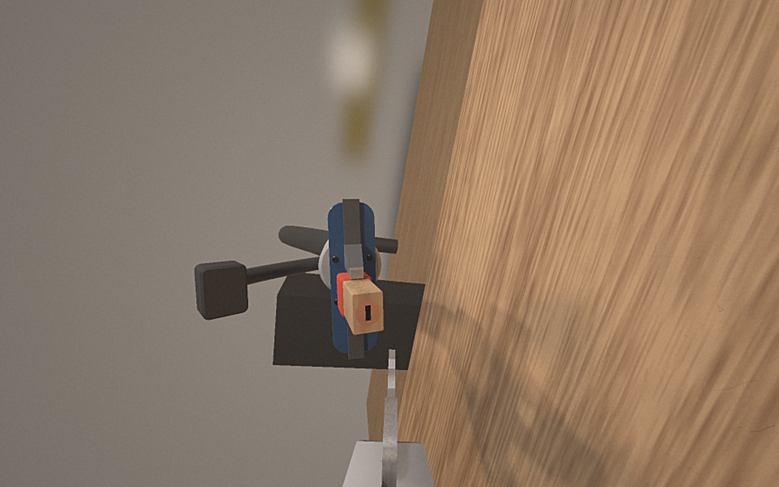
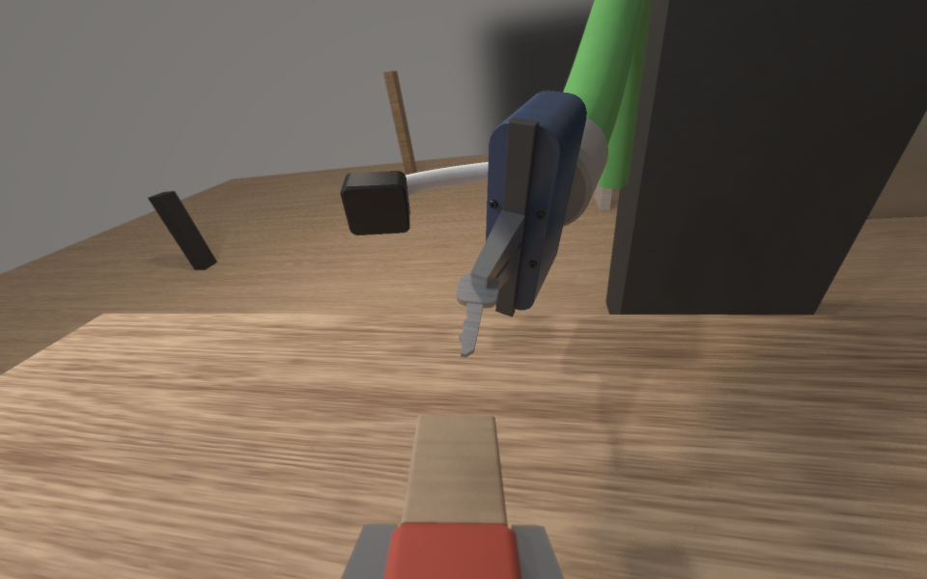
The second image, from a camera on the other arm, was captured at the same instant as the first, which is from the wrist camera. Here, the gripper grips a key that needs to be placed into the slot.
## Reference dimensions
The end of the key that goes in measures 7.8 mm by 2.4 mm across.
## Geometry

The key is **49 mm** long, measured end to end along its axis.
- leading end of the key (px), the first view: (392, 352)
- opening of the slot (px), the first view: (368, 313)
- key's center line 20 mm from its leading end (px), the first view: (391, 391)
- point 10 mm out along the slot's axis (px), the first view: (372, 319)
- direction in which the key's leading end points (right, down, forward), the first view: [0.02, -0.29, 0.96]
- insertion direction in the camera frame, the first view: [-0.31, -0.10, 0.95]
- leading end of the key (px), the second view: (463, 355)
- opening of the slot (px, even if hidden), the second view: (456, 435)
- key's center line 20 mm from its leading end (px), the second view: (471, 318)
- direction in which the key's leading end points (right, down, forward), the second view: [-0.18, 0.68, -0.71]
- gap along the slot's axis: 40.4 mm
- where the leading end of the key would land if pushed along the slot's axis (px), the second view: (463, 435)
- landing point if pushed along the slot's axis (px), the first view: (368, 317)
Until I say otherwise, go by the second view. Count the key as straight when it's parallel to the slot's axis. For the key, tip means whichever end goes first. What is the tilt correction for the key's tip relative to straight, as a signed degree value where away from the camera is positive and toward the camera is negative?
-19.5°
